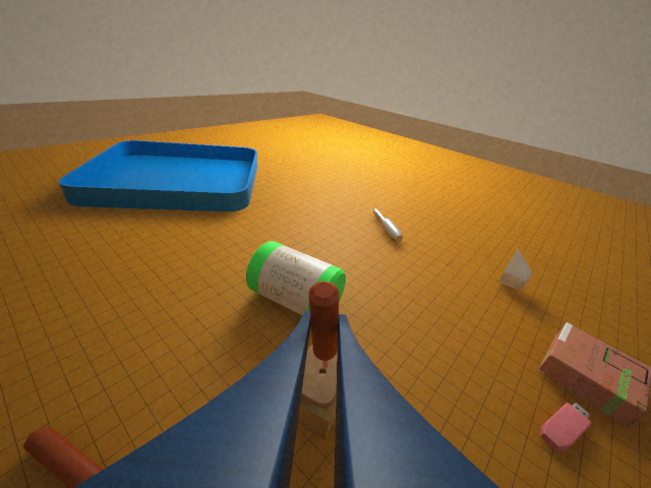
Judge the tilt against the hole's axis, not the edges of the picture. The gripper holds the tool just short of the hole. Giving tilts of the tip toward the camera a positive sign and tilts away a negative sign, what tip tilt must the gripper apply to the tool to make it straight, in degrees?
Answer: +2.5°
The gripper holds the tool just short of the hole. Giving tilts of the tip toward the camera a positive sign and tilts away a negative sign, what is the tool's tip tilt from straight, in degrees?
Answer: -2.5°
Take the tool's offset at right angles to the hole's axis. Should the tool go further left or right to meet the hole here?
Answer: left
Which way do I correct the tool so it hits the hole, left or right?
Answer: left
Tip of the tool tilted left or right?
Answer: Right
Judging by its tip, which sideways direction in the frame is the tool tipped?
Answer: Right
